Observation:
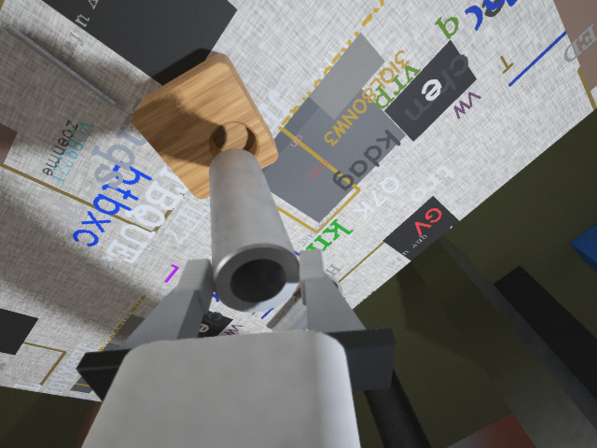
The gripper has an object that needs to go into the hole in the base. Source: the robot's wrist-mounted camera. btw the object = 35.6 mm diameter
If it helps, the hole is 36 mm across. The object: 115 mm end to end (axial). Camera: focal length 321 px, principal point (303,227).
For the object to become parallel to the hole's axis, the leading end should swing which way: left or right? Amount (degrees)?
right, 3°
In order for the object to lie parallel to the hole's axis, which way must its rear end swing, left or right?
left
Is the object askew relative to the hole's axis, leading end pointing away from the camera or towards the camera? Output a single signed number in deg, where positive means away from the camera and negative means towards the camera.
5
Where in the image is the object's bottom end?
(235,173)
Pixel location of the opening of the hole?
(234,146)
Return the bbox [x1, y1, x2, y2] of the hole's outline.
[211, 123, 257, 166]
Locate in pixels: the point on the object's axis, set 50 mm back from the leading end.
(242,206)
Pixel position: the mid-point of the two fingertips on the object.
(256,266)
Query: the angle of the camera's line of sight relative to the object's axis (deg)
22°
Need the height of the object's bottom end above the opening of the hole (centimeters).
4.59 cm
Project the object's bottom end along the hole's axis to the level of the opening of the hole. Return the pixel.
(234,147)
